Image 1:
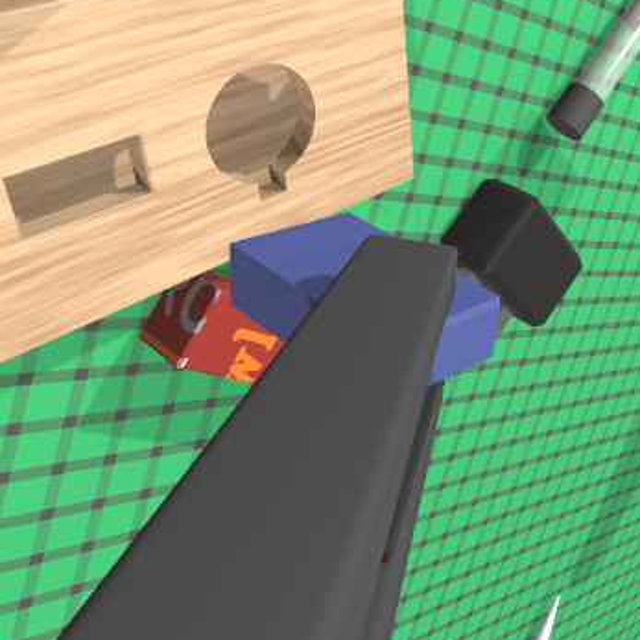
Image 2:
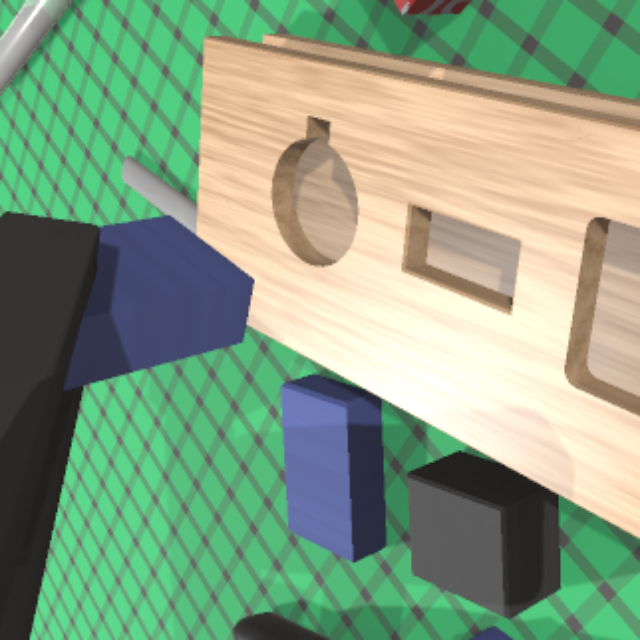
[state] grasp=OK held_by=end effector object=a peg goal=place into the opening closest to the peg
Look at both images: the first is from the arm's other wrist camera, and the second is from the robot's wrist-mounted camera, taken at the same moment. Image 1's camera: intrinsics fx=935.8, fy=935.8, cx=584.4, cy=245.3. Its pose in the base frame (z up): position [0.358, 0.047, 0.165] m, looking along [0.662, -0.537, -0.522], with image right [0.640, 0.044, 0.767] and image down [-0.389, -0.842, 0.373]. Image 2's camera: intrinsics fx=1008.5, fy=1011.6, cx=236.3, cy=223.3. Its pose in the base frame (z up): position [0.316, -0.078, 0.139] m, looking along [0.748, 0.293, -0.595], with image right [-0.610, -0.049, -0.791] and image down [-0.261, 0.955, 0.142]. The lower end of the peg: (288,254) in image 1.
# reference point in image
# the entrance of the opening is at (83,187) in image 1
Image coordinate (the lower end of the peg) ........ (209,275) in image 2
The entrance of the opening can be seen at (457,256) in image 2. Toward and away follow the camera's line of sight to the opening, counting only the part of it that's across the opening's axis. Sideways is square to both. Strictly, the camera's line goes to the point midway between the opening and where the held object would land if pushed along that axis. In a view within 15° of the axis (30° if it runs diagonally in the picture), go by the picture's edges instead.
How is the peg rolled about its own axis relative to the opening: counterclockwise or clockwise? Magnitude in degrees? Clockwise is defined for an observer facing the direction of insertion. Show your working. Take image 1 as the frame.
Across its leading end, its midline runs from (287,277) to (288,229)
Matched to the opening, that would run from (291,276) to (284,231)
So it's rolled about 10° clockwise
Final answer: clockwise, 10°
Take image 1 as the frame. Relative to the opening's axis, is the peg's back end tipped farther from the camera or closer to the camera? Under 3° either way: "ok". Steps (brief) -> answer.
If it were straight, the peg would be seen about 43° from end-on
It's seen about 43° from end-on
Its back end leans 43 - 43 = 0°
Final answer: ok
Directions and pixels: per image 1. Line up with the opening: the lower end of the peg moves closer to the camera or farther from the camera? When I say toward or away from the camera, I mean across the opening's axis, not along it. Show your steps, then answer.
Image 1: leading end at (288,254), opening at (83,187)
Image 2: leading end at (209,275), opening at (457,256)
Let g be the gap along the axis, d the offset away from image 1's camera, and s the offset downward in image 1
s ≈ -8.7 mm
In image 1 it looks 26.7 mm out along the axis: 0.54 g + 0.84 d + 0.04 s = 26.7
In image 2 it looks -5.6 mm across the axis (down is positive): -0.99 d - 0.16 s = -5.6
Solving: g = 39.1 mm, d = 7.1 mm
Final answer: closer
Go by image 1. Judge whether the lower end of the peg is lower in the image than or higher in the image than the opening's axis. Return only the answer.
higher
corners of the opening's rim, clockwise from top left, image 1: (4,180), (139,136), (152,193), (24,241)
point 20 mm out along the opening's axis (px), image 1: (148,232)
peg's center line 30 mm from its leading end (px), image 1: (426,340)
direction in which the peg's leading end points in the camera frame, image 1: [-0.77, -0.37, 0.52]
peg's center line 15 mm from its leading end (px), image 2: (116,295)
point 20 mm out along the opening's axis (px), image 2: (364,279)
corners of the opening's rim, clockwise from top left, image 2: (410,205), (519,241), (509,312), (403,269)
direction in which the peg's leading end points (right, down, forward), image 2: [0.79, -0.14, 0.60]
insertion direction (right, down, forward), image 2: [0.79, -0.14, 0.60]
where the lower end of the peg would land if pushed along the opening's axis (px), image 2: (404,233)
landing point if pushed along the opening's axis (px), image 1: (149,166)
